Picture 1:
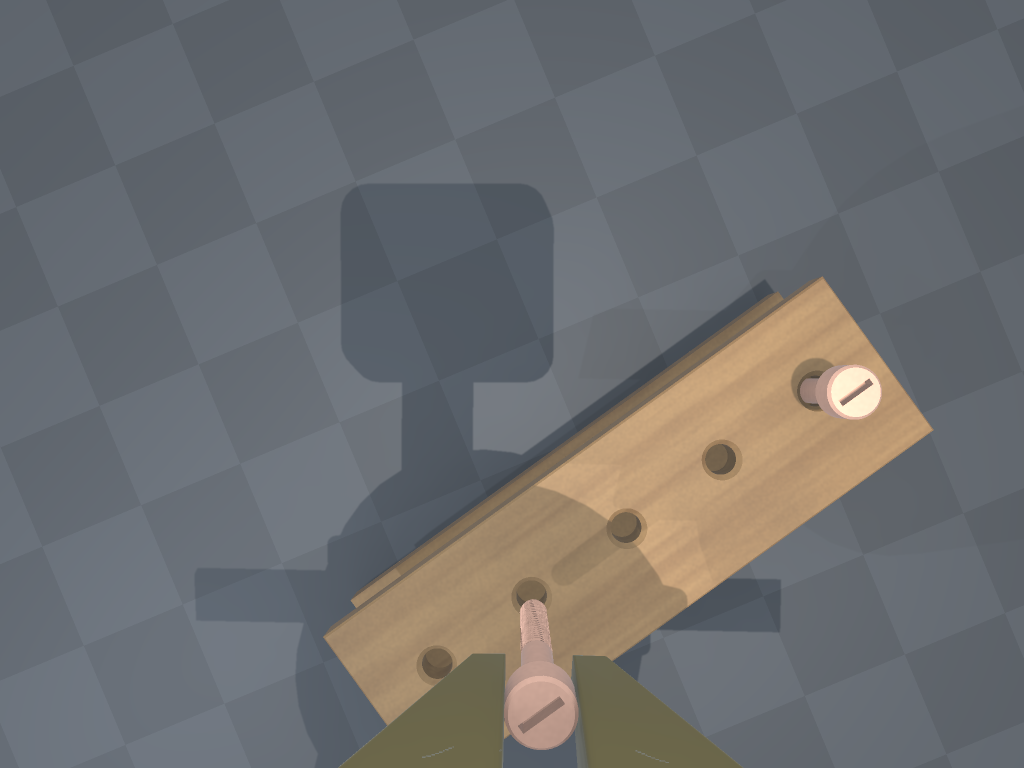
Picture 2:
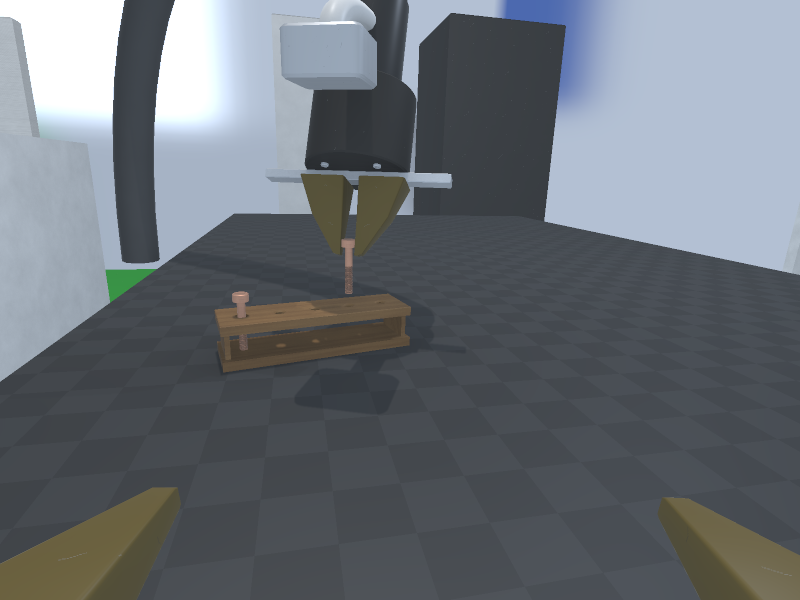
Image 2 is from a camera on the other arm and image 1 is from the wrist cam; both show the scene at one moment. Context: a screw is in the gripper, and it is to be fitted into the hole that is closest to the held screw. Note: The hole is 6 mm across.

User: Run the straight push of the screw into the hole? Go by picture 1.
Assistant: Yes. It's lined up and straight, so push it straight in.
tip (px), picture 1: (533, 612)
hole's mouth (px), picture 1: (531, 597)
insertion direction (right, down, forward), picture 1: [0.00, 0.00, 1.00]
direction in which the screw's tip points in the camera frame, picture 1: [0.00, -0.01, 1.00]
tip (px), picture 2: (348, 293)
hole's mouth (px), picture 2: (348, 305)
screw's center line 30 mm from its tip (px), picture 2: (348, 247)
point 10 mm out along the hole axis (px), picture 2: (348, 290)
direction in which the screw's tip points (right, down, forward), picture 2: [-0.03, 0.97, 0.26]
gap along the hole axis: 8.3 mm
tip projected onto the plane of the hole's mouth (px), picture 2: (348, 305)
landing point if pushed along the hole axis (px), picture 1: (532, 597)
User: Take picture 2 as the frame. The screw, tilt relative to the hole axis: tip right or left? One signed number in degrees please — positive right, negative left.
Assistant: 0
